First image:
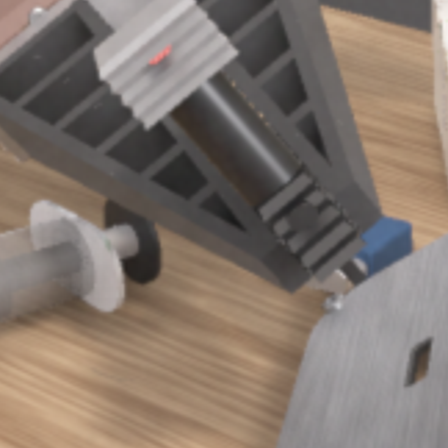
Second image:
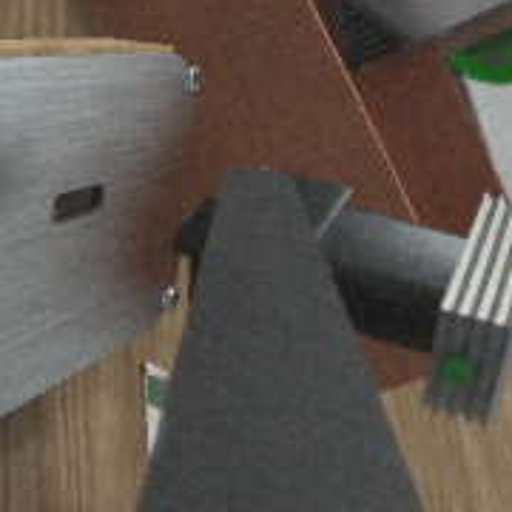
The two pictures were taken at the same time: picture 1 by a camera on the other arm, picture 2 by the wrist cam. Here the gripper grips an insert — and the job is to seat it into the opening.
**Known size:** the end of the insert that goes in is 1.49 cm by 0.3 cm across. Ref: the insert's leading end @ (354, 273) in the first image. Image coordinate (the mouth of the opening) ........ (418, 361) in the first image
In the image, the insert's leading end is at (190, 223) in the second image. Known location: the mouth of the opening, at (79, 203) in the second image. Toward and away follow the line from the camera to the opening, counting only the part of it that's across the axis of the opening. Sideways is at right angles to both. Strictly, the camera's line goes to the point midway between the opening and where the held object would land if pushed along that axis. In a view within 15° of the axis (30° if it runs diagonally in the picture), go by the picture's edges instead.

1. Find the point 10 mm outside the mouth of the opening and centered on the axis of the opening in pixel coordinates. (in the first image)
(389, 321)
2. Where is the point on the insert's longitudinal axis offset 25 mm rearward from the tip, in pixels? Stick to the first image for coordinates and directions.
(264, 170)
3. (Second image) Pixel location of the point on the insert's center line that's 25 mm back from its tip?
(331, 262)
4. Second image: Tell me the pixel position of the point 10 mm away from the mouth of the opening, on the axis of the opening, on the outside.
(128, 213)
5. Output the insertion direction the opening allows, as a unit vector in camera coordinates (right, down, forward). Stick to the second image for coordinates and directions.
[-0.92, -0.18, 0.35]
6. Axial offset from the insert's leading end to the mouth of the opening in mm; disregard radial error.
21.7 mm
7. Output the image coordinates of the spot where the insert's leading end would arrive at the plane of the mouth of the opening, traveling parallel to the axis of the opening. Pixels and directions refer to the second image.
(80, 201)
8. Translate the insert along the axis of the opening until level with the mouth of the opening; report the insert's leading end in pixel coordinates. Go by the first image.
(420, 361)
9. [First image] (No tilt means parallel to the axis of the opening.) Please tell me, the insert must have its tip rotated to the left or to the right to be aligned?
To the left.
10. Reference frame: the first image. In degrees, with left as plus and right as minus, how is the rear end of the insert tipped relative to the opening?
+4°
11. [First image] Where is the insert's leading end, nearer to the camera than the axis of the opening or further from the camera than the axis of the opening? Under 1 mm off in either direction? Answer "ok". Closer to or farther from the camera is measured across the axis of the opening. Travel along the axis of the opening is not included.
ok
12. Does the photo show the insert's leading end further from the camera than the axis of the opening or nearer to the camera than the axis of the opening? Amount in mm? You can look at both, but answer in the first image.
0.4 mm nearer
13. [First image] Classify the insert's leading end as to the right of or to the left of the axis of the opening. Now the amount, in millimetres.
0.2 mm right
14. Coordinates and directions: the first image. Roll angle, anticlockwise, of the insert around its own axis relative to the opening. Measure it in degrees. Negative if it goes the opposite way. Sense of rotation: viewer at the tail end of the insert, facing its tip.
20
